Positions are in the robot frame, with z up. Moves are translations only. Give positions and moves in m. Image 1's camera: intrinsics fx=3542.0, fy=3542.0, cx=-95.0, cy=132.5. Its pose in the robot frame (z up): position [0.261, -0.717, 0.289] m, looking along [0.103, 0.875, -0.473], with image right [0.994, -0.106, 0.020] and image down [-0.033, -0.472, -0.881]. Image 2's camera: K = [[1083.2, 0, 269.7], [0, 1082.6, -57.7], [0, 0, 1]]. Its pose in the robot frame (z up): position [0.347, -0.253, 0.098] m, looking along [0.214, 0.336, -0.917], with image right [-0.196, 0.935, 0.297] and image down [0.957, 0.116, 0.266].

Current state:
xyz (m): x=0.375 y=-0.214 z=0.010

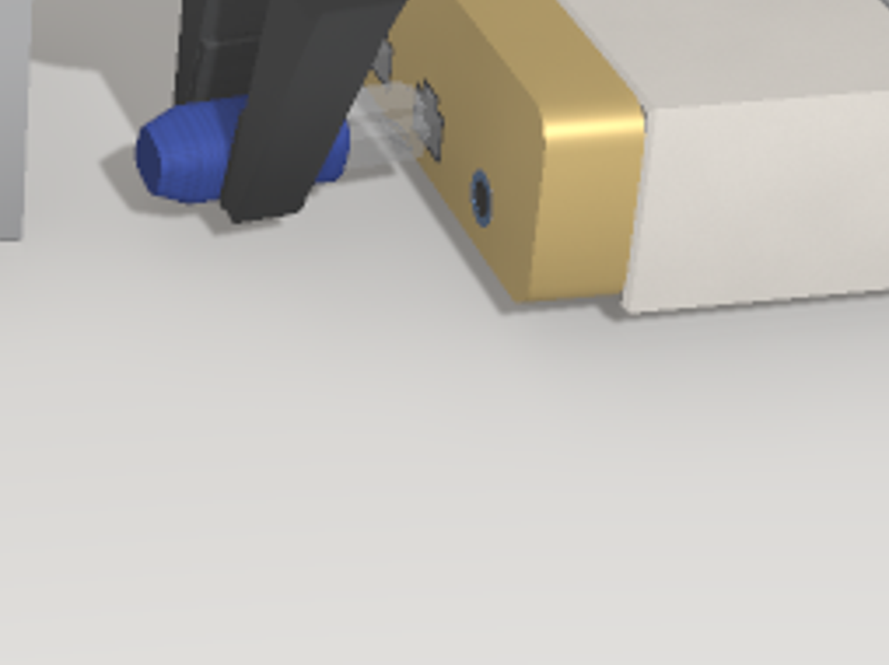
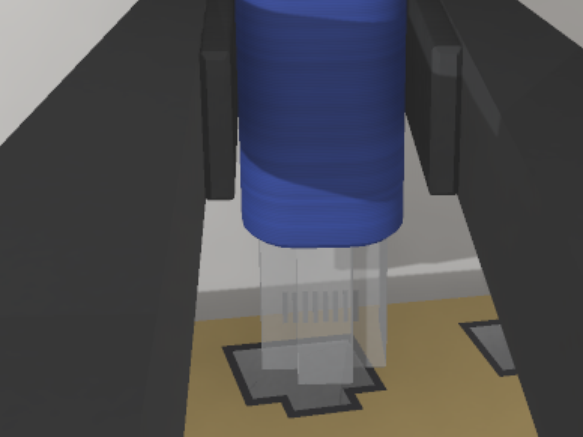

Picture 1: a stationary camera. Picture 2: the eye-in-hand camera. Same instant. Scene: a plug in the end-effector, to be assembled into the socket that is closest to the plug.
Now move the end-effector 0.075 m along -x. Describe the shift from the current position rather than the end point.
x=-0.075 y=0.000 z=0.000
